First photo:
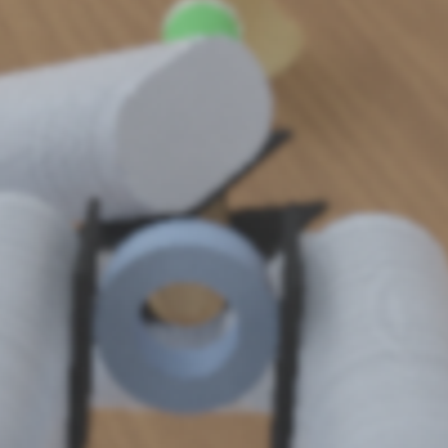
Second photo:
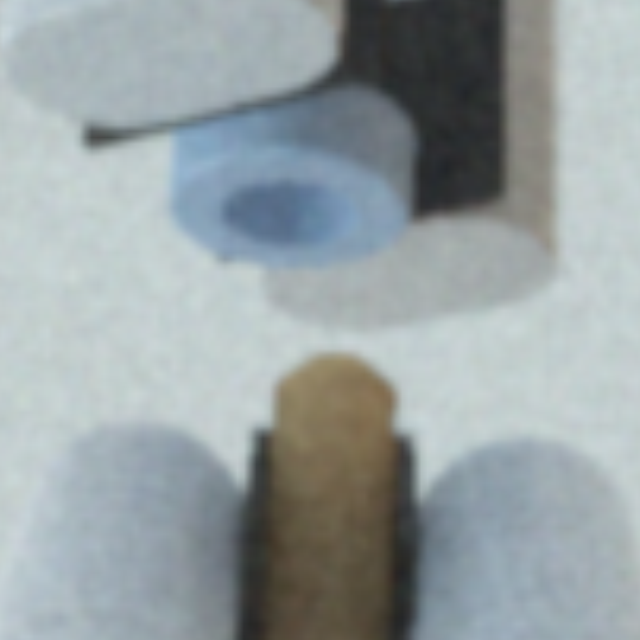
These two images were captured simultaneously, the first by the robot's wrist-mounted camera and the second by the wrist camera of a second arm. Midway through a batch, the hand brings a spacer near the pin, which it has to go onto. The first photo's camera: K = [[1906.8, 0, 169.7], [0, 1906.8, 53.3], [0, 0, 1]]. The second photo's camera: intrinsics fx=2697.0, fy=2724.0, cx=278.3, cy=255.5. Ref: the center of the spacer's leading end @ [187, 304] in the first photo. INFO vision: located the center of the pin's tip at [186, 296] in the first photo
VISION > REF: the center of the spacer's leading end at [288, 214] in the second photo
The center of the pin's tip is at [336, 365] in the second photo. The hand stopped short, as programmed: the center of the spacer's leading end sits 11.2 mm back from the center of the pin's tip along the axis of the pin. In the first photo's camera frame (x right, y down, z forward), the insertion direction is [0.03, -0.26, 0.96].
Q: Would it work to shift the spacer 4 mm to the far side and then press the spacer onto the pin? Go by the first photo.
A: Yes. It's already straight, so go ahead.
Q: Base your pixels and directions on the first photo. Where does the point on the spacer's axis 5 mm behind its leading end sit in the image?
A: [186, 327]
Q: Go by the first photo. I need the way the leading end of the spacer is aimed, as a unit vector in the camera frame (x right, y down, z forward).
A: [0.03, -0.26, 0.96]
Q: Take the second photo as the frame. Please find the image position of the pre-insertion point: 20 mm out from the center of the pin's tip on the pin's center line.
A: [348, 78]
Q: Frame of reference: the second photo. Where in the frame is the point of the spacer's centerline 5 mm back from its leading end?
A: [292, 144]
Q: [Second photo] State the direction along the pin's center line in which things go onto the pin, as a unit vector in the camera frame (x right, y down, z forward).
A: [-0.05, 0.88, -0.46]
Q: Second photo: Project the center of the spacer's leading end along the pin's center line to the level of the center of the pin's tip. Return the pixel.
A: [280, 378]
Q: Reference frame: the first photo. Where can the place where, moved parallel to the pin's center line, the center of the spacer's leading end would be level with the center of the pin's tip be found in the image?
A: [190, 256]
